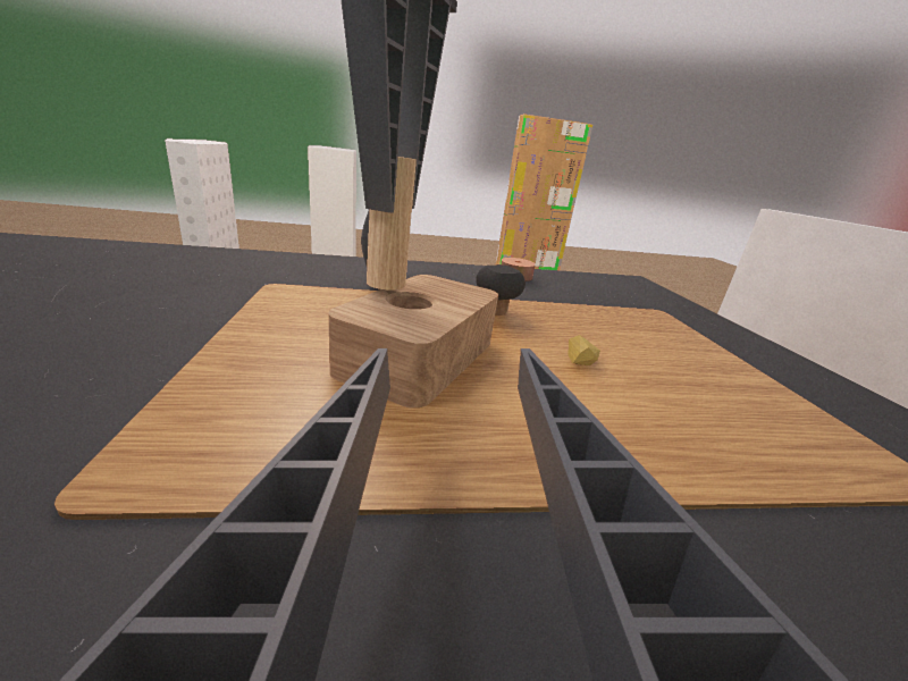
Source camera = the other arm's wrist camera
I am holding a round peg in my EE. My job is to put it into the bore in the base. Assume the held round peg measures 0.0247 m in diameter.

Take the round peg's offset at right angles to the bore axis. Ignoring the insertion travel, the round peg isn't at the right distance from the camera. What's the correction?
Bring it closer to the camera.
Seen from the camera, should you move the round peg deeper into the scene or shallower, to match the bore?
Shallower
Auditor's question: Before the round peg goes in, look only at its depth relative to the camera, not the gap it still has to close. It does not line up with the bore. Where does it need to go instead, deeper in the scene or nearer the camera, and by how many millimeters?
Nearer the camera, 12.3 mm
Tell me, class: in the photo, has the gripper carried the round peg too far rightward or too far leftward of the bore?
It has carried it too far leftward.
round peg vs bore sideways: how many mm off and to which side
16.0 mm, left
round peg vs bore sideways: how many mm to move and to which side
16.0 mm, right
